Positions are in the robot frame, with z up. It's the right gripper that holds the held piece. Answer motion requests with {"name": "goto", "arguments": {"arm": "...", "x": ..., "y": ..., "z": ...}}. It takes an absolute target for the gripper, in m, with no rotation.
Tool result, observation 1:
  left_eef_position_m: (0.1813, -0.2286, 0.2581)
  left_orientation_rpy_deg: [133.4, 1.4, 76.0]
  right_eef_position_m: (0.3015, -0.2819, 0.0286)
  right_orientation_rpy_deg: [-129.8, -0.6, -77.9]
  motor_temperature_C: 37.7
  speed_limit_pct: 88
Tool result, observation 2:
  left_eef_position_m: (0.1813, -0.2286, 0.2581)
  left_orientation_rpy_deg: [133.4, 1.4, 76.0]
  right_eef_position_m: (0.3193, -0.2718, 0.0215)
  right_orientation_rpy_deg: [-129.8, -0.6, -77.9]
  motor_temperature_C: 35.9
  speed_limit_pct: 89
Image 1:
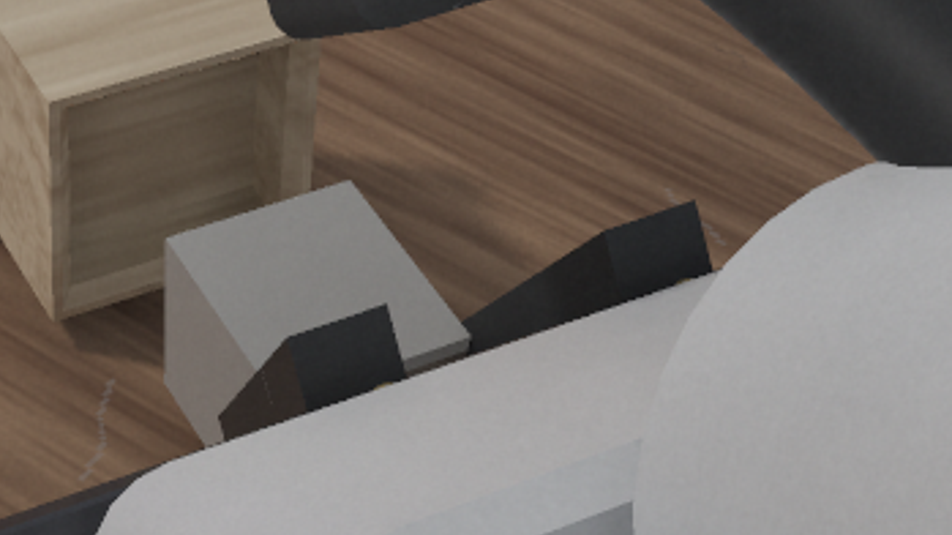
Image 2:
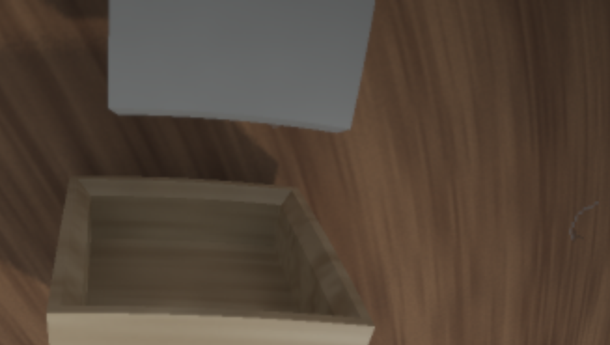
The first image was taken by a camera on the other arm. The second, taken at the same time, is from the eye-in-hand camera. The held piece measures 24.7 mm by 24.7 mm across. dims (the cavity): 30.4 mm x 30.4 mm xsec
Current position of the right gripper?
(0.3193, -0.2718, 0.0215)
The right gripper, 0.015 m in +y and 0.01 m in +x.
{"name": "goto", "arguments": {"arm": "right", "x": 0.3293, "y": -0.2568, "z": 0.0215}}
